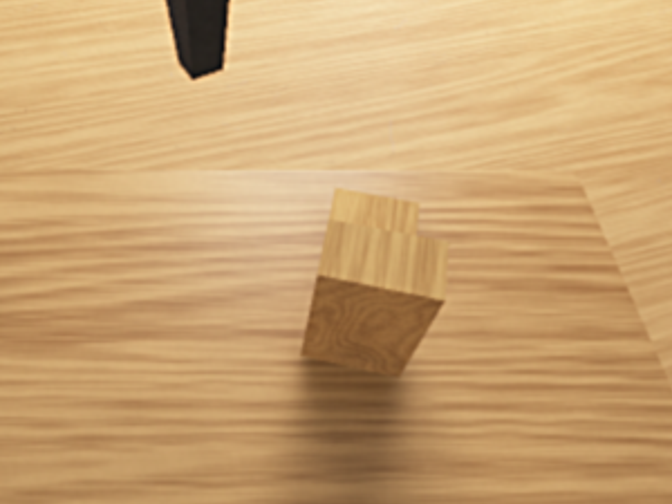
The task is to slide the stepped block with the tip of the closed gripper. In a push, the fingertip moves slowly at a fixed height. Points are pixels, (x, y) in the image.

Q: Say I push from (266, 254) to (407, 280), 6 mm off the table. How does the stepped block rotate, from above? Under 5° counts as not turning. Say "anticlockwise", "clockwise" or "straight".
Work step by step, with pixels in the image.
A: In the image, it goes mostly right.
The center of mass is at (367, 289). Projected to the push's height, it's at (358, 313).
The push's line passes above the center of mass.
Pushing right, above the center of mass, turns it clockwise.
Answer: clockwise
